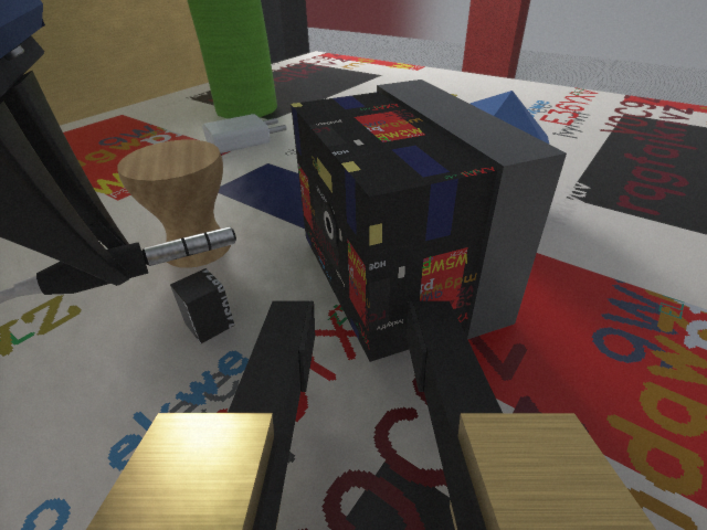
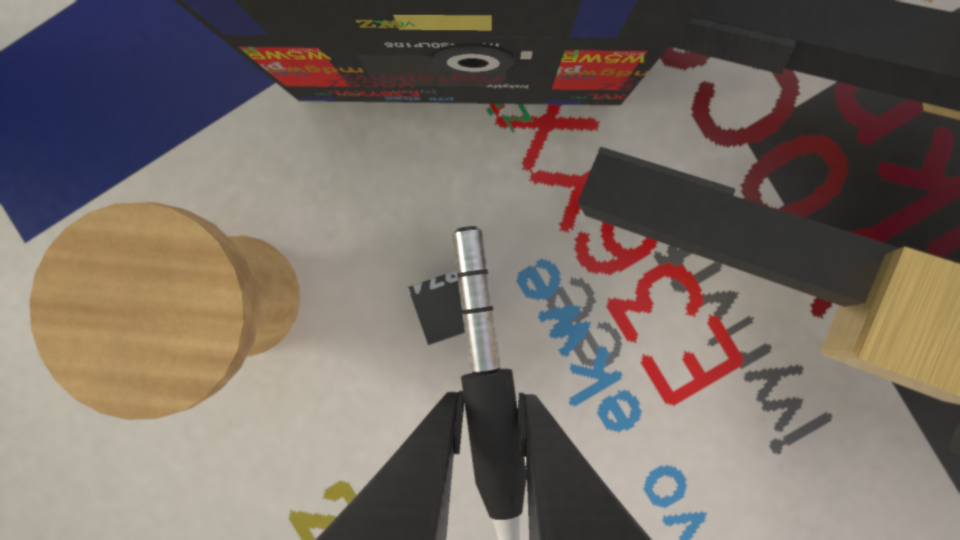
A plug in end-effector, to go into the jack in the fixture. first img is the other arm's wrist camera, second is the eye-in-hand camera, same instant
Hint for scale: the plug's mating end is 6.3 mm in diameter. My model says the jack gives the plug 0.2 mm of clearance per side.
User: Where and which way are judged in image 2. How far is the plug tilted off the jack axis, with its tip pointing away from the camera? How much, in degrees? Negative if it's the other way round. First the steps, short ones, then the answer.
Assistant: If it were straight, the plug would be seen about 87° from end-on
It's seen about 84° from end-on
Its tail end leans 87 - 84 = 3° towards the camera, so its tip points away from the camera
So: 3

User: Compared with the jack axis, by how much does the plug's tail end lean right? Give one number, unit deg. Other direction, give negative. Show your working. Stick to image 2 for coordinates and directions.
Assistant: Tip at [466, 227]
50 mm back along its center line: [500, 471]
If it were straight, that would be at [461, 468]
The difference has a component of 38.5 px right
At about 4.87 px/mm, that's 38.5 / 4.87 = 7.9 mm
Its tail end leans asin(7.9 / 50) = 9° that way, so its tip points left
So: 9

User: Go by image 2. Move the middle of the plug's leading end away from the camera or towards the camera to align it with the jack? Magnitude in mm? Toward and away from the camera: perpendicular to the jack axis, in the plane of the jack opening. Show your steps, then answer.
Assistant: Image 2: tip at [466, 227], jack at [473, 63]
Image 1: tip at [234, 234], jack at [328, 225]
Let g be the gap along the axis, d the offset away from image 2's camera, and s the offset to the right in image 2
s ≈ -0.7 mm
In image 2 it looks 31.9 mm out along the axis: 0.95 g + 0.31 d = 31.9
In image 1 it looks -3.9 mm across the axis (down is positive): 0.81 d + 0.59 s = -3.9
Solving: g = 35.0 mm, d = -4.3 mm
So: Away, 4.3 mm

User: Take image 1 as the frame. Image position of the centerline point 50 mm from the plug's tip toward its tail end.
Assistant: [73, 275]

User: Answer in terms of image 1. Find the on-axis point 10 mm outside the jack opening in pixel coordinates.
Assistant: [303, 230]

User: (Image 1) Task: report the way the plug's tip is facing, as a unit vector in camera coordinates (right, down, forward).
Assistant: [0.87, -0.28, 0.41]

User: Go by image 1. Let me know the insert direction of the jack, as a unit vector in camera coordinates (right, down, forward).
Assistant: [0.94, -0.24, 0.26]

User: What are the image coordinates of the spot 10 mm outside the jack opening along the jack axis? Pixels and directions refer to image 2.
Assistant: [472, 110]

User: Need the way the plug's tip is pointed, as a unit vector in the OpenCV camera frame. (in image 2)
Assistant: [-0.14, -0.99, 0.03]

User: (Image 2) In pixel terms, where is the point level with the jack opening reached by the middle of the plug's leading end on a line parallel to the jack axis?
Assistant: [470, 55]

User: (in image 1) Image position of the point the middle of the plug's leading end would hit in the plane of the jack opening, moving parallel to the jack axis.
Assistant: [327, 214]
